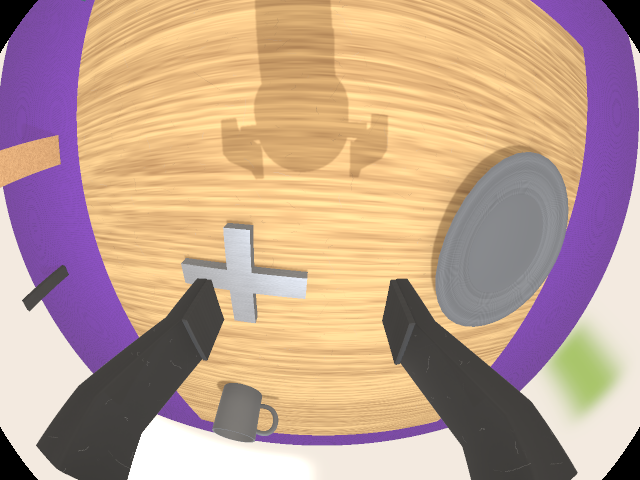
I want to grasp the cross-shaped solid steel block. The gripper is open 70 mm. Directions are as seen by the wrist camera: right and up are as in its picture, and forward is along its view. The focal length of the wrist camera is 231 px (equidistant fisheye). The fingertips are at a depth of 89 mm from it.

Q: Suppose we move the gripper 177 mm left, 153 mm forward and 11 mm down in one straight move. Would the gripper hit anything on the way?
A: Yes.

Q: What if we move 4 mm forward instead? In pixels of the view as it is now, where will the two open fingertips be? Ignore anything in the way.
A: (222, 298) and (383, 298)

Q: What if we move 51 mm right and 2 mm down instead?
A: (340, 309) and (482, 296)

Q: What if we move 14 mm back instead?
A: (203, 308) and (396, 310)

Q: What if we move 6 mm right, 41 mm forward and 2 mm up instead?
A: (256, 279) and (376, 278)

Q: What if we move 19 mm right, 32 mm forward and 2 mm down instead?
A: (274, 290) and (401, 288)

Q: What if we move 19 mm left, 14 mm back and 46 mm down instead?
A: (184, 396) and (339, 412)

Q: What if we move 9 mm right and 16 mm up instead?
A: (235, 264) and (407, 262)

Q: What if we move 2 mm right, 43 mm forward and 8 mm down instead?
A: (252, 296) and (369, 296)
